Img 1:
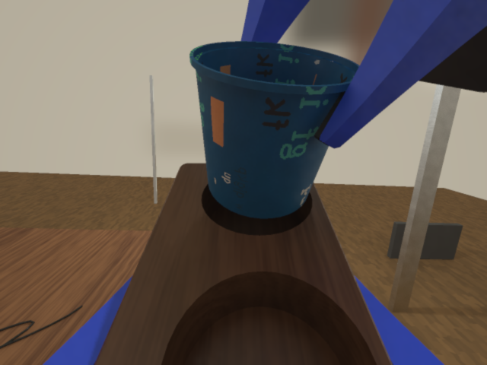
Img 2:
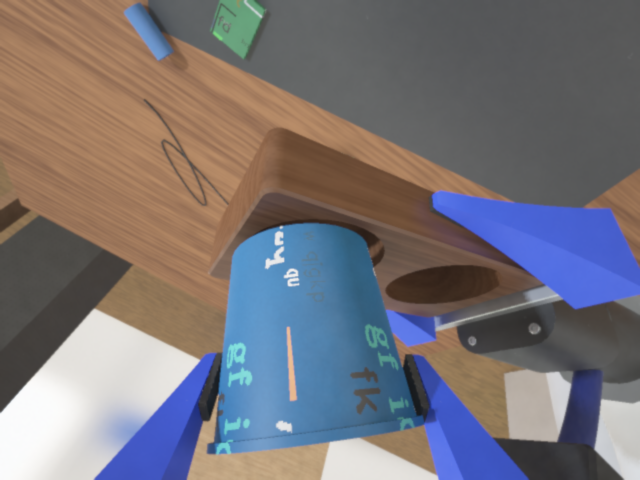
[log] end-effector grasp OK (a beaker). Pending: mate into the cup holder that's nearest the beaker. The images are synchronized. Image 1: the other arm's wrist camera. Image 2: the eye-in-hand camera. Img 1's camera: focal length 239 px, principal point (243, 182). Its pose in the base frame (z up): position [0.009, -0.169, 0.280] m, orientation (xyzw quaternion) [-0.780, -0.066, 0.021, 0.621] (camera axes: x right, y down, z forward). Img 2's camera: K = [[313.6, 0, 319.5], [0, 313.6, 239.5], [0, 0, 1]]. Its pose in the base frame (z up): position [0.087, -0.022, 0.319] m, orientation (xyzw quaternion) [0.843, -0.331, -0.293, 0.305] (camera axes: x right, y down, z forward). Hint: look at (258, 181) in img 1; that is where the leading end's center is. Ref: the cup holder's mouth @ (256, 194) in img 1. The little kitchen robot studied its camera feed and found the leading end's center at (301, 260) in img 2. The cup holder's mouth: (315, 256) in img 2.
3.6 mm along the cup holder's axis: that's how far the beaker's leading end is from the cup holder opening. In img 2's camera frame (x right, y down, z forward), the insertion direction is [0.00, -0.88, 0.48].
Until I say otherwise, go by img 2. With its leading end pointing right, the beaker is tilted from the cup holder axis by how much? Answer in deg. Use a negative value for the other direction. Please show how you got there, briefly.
Leading end at (301, 260)
50 mm back along its center line: (316, 421)
If it were straight, that would be at (295, 423)
The difference has a component of 21.1 px right
At about 3.61 px/mm, that's 21.1 / 3.61 = 5.8 mm
Its back end leans asin(5.8 / 50) = 7° that way, so its leading end points left
Answer: -7

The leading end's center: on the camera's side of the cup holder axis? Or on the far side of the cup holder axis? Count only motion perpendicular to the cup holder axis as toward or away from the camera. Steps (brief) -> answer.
Img 2: leading end at (301, 260), cup holder at (315, 256)
Img 1: leading end at (258, 181), cup holder at (256, 194)
Let g be the gap along the axis, d the offset away from img 2's camera, and s the offset to the right in img 2
s ≈ -5.0 mm
In img 2 it looks 1.5 mm out along the axis: 0.9 g + 0.44 d + 0.01 s = 1.5
In img 1 it looks 0.6 mm across the axis (right is positive): -0.86 d + 0.51 s = 0.6
Solving: g = 3.5 mm, d = -3.7 mm
Answer: camera's side
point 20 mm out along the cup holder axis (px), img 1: (257, 156)
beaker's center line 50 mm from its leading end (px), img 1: (274, 69)
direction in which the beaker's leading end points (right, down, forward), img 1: [-0.07, 0.77, 0.64]
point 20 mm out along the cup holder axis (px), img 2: (314, 308)
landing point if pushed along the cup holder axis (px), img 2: (301, 251)
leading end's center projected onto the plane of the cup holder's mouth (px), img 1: (257, 187)

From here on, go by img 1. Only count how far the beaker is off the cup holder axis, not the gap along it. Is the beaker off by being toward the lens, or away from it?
Away from the lens, 6.2 mm.

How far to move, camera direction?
6.2 mm toward the camera.

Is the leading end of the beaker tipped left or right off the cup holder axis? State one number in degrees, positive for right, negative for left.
-5

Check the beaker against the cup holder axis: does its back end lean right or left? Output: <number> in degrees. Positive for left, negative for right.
-5
